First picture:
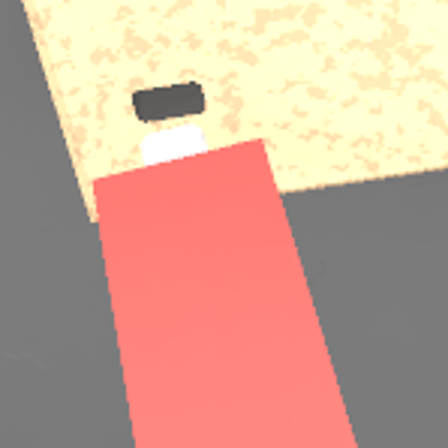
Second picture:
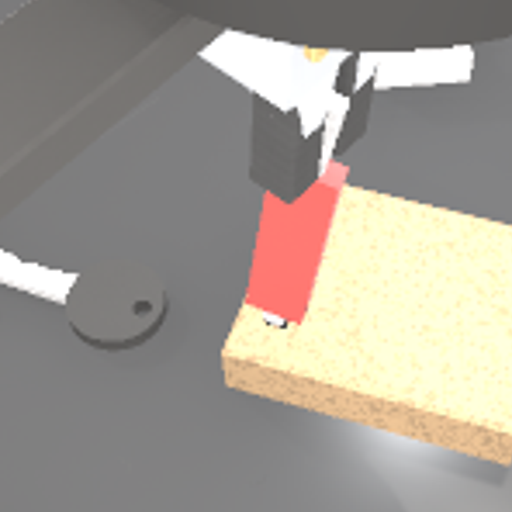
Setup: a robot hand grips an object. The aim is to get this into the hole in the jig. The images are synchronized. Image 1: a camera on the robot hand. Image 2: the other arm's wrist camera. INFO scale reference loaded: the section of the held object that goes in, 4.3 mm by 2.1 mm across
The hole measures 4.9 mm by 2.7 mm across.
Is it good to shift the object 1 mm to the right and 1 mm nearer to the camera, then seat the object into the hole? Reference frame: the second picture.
Not yet. That move goes the wrong way. Tilt the object's rear end 9 deg to the left and 4 deg further from the camera, pivoting on its tip. Shift the object 1 mm to the right and 1 mm further from the camera. Then push it straight in.
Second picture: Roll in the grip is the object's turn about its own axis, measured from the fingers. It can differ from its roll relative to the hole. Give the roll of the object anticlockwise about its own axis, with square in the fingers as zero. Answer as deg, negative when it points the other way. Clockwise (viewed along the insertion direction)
19
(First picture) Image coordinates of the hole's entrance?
(169, 102)
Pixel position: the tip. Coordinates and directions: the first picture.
(171, 138)
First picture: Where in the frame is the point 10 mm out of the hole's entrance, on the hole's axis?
(162, 191)
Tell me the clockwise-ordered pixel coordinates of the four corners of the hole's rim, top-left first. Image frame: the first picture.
(129, 92), (200, 80), (208, 112), (138, 124)
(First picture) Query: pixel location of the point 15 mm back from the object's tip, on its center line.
(203, 274)
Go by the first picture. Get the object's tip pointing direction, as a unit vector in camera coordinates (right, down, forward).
[-0.09, -0.64, 0.76]
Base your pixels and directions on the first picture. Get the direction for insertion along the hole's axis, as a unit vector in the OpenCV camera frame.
[0.08, -0.67, 0.74]
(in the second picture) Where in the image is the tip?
(273, 320)
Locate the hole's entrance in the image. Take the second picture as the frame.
(276, 321)
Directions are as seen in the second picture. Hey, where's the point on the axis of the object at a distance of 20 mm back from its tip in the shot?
(287, 262)
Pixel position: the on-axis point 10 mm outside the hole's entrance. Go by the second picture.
(274, 291)
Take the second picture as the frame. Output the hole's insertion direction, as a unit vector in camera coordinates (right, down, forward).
[0.01, 0.48, 0.88]
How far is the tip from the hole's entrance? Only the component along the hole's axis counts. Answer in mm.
2 mm
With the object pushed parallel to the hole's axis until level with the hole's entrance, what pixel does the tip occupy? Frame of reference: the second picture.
(274, 326)
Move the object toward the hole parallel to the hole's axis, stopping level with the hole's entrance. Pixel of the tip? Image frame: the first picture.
(173, 119)
